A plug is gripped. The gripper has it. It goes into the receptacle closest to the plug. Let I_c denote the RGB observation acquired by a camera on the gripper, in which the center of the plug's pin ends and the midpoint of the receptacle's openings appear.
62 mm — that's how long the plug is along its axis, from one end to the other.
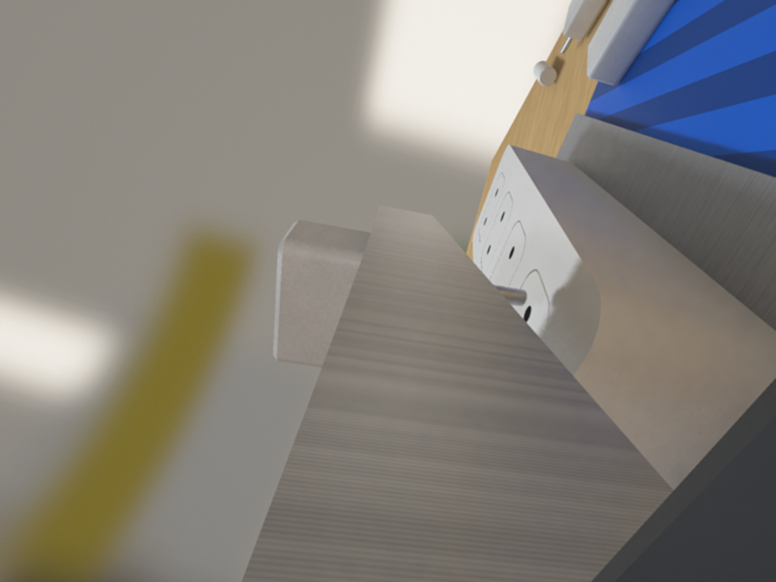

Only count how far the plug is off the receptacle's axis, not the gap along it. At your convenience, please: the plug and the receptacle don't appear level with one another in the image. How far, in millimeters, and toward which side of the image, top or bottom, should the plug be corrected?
Toward the bottom, 2.8 mm

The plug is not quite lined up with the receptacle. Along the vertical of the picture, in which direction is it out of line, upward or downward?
Upward

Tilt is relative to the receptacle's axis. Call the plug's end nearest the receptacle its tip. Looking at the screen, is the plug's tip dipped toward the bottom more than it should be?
No

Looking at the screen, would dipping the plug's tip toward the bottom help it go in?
Yes

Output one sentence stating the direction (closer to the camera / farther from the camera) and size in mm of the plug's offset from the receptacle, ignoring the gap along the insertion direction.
The plug is 13.1 mm closer to the camera.

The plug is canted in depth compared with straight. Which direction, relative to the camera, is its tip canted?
Away from the camera

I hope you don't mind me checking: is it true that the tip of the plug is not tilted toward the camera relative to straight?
Yes

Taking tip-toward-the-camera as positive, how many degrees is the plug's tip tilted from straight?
-7 degrees

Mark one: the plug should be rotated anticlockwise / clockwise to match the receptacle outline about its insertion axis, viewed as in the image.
clockwise
